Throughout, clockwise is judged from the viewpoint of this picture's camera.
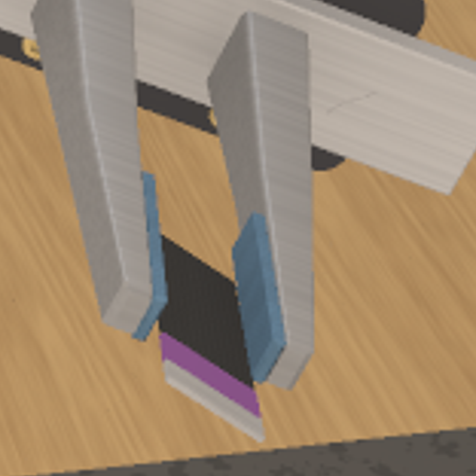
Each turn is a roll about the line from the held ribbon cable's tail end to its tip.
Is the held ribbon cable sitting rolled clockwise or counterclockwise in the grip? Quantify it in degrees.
clockwise, 15°
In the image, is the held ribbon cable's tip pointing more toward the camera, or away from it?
toward
